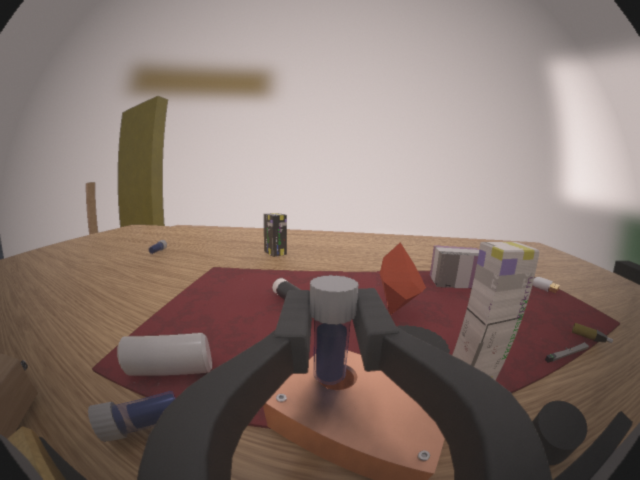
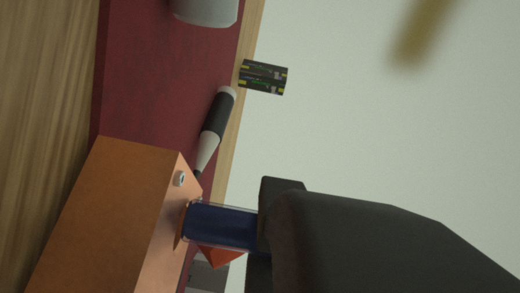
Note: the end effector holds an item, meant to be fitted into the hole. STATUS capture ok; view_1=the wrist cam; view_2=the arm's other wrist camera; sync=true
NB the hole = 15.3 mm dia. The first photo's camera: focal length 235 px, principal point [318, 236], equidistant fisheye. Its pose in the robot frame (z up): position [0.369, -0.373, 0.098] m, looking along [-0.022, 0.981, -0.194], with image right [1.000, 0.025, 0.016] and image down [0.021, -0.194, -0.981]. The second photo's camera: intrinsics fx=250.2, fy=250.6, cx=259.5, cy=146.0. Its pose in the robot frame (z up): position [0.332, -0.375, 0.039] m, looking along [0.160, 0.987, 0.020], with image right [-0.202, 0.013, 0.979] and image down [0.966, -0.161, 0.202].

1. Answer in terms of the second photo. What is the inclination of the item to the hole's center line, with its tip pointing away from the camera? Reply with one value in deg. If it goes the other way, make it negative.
-3
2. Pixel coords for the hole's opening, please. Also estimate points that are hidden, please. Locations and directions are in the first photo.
[337, 376]
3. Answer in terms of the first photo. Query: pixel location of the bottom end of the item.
[329, 375]
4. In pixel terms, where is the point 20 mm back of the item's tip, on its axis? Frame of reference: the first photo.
[331, 338]
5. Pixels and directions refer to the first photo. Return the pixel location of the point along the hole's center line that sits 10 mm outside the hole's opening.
[338, 359]
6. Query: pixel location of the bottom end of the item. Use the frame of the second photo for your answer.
[186, 219]
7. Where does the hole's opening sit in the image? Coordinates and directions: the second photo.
[183, 228]
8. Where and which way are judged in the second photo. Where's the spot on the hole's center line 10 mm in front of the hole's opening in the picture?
[212, 233]
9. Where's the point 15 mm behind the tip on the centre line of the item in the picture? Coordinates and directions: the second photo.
[231, 227]
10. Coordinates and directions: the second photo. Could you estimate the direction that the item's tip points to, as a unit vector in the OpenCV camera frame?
[-0.98, -0.20, -0.07]
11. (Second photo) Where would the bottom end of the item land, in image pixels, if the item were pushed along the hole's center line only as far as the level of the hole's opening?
[184, 218]
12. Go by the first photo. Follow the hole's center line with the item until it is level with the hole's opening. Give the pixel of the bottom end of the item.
[329, 376]
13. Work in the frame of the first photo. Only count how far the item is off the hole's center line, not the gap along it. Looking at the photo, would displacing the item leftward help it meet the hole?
No
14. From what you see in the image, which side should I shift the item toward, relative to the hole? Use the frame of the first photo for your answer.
The right
